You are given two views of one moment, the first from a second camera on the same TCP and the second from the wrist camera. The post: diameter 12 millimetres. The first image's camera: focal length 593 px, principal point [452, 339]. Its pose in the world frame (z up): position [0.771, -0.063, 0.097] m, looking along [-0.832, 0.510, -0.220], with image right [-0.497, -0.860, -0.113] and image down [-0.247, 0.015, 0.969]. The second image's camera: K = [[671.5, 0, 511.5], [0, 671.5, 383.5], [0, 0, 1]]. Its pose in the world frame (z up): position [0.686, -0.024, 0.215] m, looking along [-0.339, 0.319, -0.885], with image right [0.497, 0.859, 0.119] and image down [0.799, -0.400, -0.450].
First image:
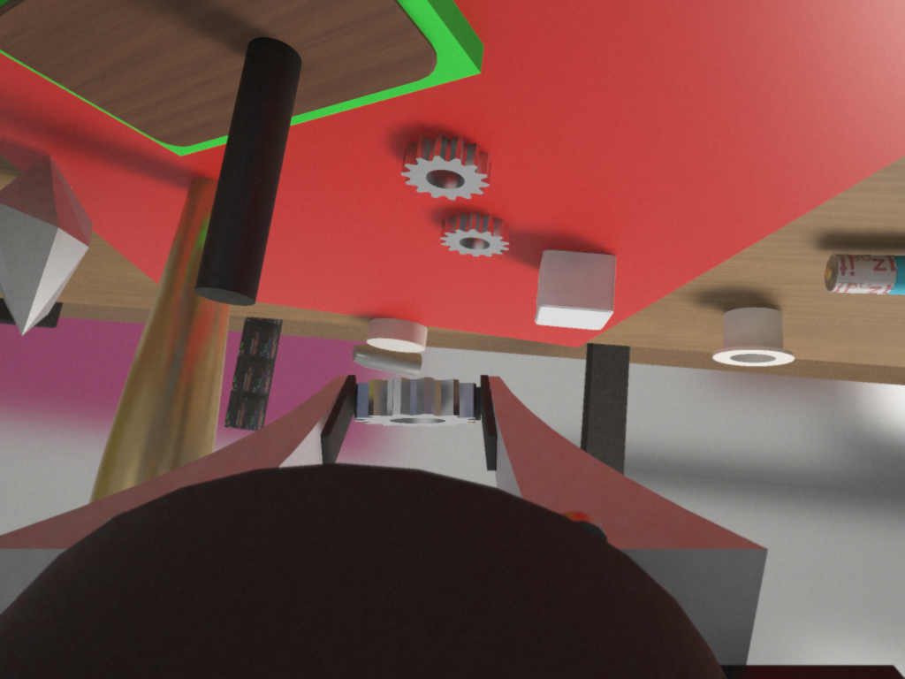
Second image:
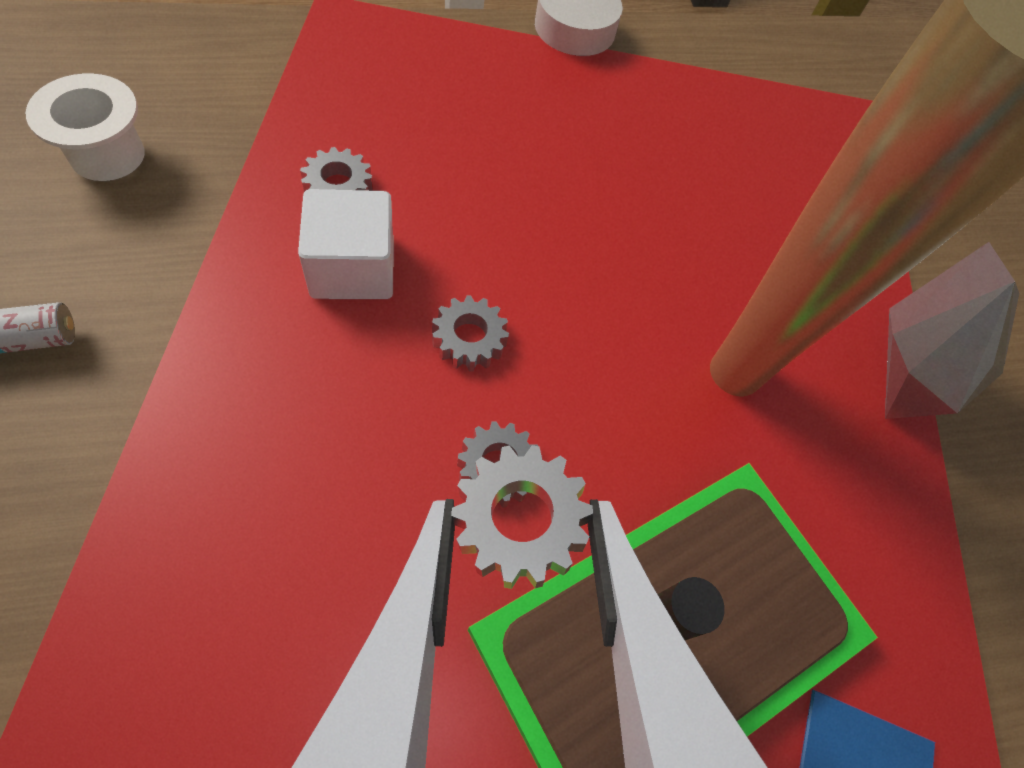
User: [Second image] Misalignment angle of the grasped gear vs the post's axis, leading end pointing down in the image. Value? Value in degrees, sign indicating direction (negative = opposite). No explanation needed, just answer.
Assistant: -1
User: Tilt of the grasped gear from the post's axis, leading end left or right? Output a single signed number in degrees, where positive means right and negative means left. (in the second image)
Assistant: 7
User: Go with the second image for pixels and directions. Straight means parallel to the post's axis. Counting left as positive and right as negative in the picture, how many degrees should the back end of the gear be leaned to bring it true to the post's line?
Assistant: -7°
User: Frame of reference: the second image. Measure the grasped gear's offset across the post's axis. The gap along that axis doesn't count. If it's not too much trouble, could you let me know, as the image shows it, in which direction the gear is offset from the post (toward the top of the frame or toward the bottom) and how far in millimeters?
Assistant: Toward the top of the frame, 14 mm
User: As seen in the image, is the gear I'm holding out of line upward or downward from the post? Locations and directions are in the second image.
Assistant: upward
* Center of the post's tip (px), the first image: [225, 297]
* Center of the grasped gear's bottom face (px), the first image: [417, 387]
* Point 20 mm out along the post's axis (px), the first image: [205, 393]
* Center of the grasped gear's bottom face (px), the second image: [521, 520]
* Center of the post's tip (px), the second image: [698, 604]
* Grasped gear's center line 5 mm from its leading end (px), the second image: [522, 513]
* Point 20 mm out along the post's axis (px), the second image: [735, 588]
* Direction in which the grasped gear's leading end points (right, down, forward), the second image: [-0.01, 0.44, 0.90]
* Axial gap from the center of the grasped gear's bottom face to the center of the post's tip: 1.2 cm
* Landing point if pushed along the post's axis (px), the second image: [514, 535]
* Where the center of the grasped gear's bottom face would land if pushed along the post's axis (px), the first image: [424, 334]
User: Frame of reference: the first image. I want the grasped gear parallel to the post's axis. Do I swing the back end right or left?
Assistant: Left
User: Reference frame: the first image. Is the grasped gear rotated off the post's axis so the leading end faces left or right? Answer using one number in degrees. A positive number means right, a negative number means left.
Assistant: -6
